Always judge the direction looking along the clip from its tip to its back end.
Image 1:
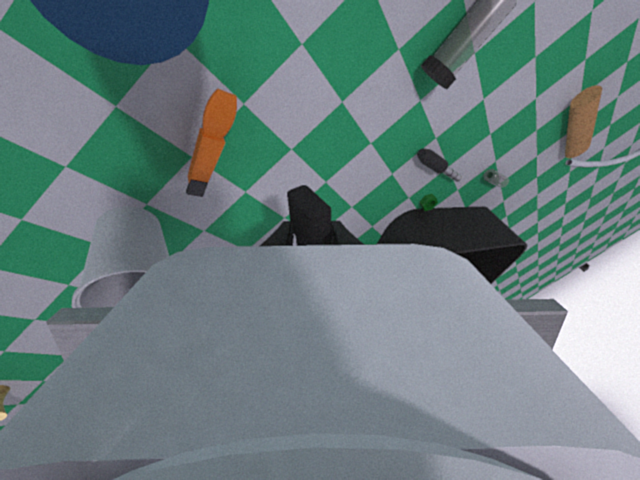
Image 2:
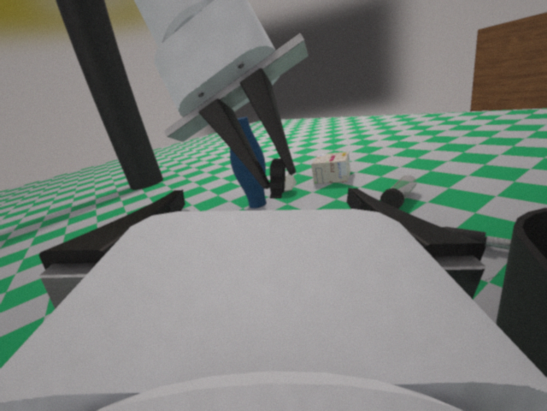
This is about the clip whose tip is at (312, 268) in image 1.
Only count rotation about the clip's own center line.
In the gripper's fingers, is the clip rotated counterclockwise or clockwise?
clockwise
